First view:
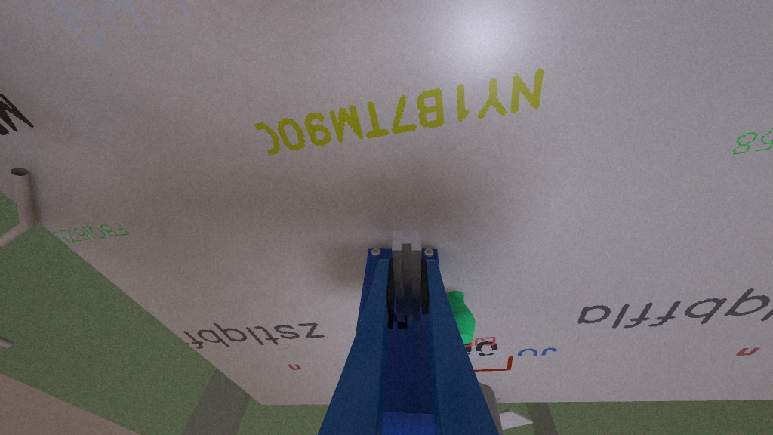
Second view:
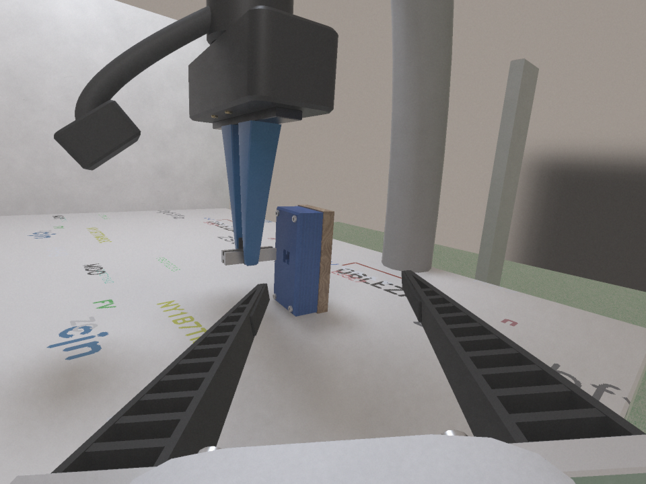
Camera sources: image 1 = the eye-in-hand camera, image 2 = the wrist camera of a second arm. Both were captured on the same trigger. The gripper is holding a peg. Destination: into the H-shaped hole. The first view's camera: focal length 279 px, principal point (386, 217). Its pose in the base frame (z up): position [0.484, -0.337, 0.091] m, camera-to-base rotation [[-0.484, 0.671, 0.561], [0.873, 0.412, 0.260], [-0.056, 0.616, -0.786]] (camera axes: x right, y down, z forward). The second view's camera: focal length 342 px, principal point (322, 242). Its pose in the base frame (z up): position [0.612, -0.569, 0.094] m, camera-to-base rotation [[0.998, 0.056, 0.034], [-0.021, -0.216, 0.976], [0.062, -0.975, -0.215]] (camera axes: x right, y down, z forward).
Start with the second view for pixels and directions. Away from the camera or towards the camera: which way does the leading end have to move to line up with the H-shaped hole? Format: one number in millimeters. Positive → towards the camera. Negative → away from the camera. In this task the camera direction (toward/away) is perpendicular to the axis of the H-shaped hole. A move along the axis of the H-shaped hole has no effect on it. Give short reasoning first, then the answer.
The second view: leading end at (273, 252), H-shaped hole at (286, 256)
The first view: leading end at (408, 312), H-shaped hole at (395, 317)
Let g be the gap along the axis, d the offset away from the second view's camera, and s the offset downward in the second view
s ≈ -4.6 mm
In the second view it looks 10.5 mm out along the axis: 0.89 g + 0.45 d = 10.5
In the first view it looks 6.3 mm across the axis (right is positive): 0.98 d - 0.21 s = 6.3
Solving: g = 9.0 mm, d = 5.4 mm
So: 5.4

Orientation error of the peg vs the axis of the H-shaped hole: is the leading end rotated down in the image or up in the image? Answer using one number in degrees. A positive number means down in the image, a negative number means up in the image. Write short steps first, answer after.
Leading end at (273, 252)
30 mm back along its center line: (240, 256)
If it were straight, that would be at (240, 255)
The difference has a component of 0.2 px down in the image
At about 1.21 px/mm, that's 0.2 / 1.21 = 0.2 mm
Its back end leans asin(0.2 / 30) = 0° that way
So: 0

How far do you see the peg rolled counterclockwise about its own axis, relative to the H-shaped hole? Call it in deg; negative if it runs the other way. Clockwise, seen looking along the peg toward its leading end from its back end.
0
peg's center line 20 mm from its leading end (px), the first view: (407, 283)
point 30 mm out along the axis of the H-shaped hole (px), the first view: (393, 276)
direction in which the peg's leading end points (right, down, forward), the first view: [0.07, 0.79, 0.61]
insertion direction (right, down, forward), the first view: [0.05, 0.79, 0.61]
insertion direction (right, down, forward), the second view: [0.84, -0.07, 0.54]
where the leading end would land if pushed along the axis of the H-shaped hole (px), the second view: (283, 252)
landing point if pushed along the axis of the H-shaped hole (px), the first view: (408, 323)
